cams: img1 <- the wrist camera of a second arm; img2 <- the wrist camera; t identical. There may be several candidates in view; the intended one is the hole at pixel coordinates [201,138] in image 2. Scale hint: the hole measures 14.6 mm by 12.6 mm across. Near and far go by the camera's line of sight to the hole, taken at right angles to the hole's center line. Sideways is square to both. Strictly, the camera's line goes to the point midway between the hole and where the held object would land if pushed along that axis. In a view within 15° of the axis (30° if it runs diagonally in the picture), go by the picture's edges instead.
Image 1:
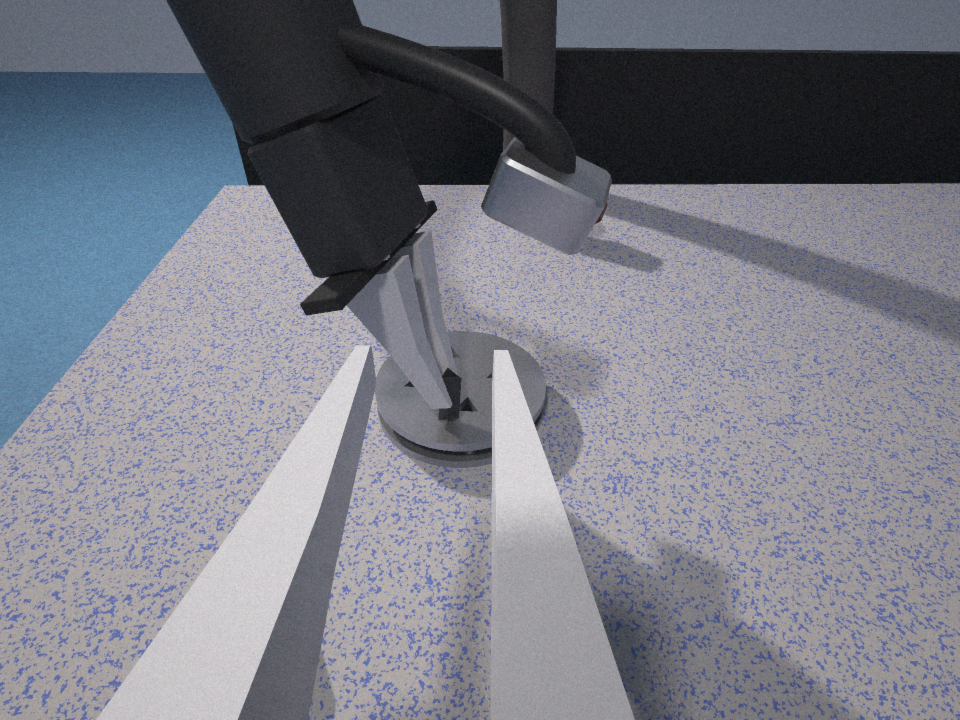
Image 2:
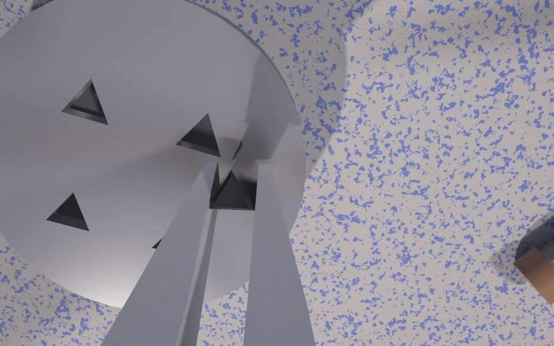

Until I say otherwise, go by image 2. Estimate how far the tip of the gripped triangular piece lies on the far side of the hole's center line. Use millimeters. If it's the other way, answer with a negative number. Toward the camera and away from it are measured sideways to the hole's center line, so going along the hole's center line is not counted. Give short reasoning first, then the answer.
Image 2: tip at (244, 162), hole at (201, 138)
Image 1: tip at (447, 416), hole at (466, 406)
Let g be the gap along the axis, d the offset away from image 2's camera, and s the offset to the right in image 2
s ≈ 15.1 mm
In image 2 it looks -1.0 mm out along the axis: 0.31 g + 0.94 d - 0.17 s = -1.0
In image 1 it looks -5.8 mm out along the axis: 0.72 g + 0.46 d - 0.52 s = -5.8
Solving: g = 2.3 mm, d = 0.9 mm
Final answer: +0.9
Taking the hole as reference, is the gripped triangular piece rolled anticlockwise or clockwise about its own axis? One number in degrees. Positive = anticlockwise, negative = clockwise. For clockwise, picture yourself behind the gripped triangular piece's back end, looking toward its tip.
+15
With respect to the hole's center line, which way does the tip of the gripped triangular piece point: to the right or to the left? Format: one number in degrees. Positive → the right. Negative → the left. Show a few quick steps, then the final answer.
Tip at (244, 162)
30 mm back along its center line: (231, 195)
If it were straight, that would be at (235, 200)
The difference has a component of 5.4 px to the left
At about 4.08 px/mm, that's 5.4 / 4.08 = 1.3 mm
Its back end leans asin(1.3 / 30) = 2° that way, so its tip points to the right
Final answer: +2
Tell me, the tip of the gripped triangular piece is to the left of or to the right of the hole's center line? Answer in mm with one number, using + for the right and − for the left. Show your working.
Tip at (244, 162), hole at (201, 138)
Gap along the axis ≈ 2.1 mm
Pushed straight in, it lands at (245, 160)
Its miss has a component of 48.7 px to the right
Scale that way ≈ 3.23 px/mm
Offset = 48.7 / 3.23 = 15.1 mm
Final answer: +15.1
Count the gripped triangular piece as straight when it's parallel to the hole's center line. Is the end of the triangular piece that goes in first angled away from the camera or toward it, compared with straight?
away
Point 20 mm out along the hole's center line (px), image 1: (466, 380)
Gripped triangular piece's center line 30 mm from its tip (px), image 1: (449, 376)
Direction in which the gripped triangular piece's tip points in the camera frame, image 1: [-0.07, 0.78, 0.62]
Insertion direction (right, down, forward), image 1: [-0.02, 0.78, 0.63]
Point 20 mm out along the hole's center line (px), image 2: (188, 157)
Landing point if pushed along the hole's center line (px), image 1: (447, 418)
